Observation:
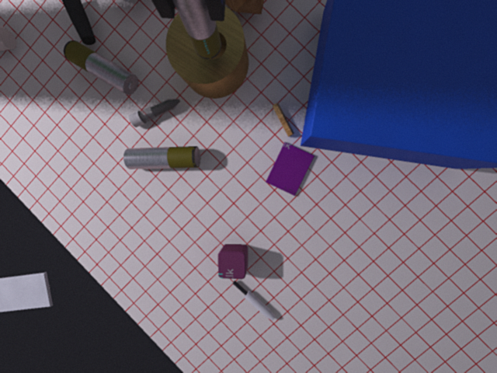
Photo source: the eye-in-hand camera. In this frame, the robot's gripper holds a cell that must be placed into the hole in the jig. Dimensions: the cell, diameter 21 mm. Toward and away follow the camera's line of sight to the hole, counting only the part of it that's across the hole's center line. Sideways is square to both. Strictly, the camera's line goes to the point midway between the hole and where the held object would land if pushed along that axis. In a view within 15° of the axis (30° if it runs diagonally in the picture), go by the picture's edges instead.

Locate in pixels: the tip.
[207, 45]

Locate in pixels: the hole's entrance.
[212, 45]

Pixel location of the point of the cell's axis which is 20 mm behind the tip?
[202, 29]

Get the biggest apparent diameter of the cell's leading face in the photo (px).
28

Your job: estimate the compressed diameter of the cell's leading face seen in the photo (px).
27

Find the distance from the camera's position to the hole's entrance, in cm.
23.2 cm

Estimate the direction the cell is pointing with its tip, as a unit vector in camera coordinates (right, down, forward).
[0.02, -0.03, 1.00]

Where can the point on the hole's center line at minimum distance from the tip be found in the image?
[208, 35]

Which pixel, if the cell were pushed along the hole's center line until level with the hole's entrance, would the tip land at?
[212, 54]

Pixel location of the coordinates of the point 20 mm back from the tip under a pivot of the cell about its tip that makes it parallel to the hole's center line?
[200, 30]

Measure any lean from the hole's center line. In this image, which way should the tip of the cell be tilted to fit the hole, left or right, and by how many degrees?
Right, 4 degrees

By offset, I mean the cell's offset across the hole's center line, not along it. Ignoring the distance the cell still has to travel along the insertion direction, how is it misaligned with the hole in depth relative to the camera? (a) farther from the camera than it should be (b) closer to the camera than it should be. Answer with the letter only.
b

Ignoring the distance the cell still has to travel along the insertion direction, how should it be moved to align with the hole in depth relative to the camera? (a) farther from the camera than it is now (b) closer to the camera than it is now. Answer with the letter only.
a
